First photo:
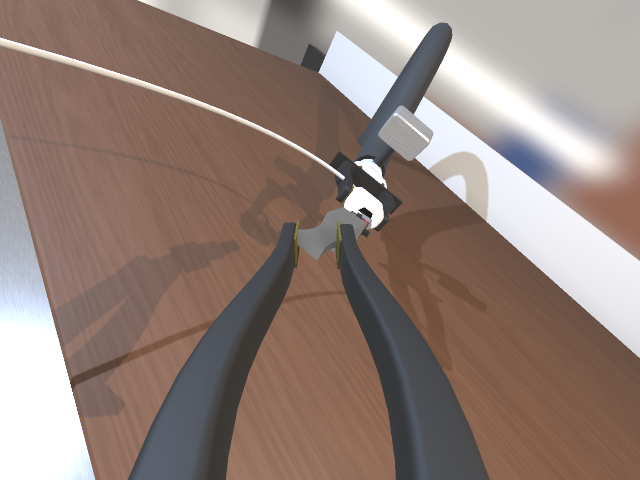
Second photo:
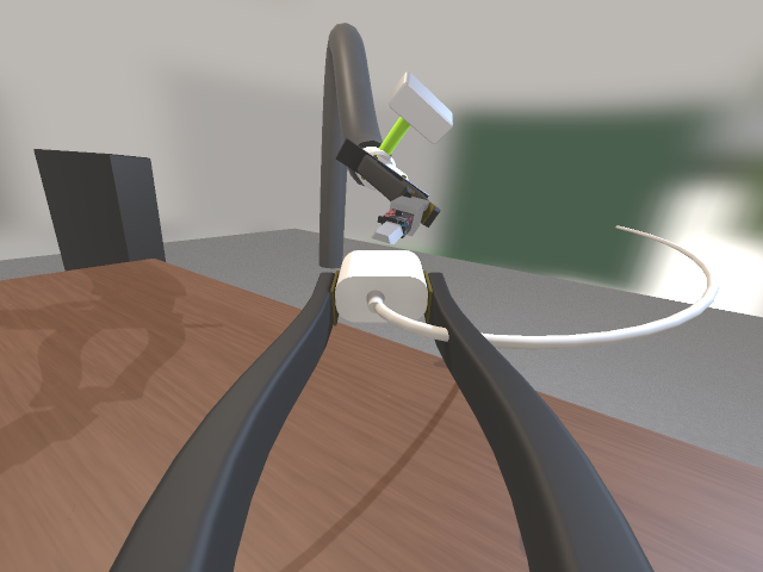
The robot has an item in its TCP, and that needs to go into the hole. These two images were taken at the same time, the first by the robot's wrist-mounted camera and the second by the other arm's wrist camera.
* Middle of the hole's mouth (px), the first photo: [366, 212]
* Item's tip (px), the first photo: [366, 219]
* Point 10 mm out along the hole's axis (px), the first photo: [366, 216]
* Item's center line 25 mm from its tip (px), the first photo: [353, 224]
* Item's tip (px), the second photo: [381, 237]
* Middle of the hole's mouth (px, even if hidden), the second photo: [376, 268]
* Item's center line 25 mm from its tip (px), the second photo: [396, 224]
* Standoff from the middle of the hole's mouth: 26.6 mm
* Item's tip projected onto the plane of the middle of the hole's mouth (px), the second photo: [381, 260]
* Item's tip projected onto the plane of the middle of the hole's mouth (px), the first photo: [367, 207]

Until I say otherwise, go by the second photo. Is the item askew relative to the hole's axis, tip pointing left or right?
Left

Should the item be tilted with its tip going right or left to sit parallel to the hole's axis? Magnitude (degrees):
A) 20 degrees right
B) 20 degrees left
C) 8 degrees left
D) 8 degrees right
A

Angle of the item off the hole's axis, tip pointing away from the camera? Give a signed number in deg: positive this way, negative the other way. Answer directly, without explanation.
-1

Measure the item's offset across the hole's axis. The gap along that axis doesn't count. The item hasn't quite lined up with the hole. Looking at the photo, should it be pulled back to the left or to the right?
It should be pulled back to the left.

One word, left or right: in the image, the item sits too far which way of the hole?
right

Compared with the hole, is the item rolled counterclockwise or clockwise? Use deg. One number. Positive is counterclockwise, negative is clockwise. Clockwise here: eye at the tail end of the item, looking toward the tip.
10

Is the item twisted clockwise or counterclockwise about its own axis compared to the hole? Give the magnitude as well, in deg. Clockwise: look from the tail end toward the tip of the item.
10 degrees counterclockwise

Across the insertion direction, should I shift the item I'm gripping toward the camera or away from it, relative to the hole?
I should shift it away from the camera.

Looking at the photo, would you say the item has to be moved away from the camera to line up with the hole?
Yes

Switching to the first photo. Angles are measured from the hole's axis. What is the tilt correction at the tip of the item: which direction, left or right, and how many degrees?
Left, 17°

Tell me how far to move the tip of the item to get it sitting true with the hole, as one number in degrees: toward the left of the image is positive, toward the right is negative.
17°
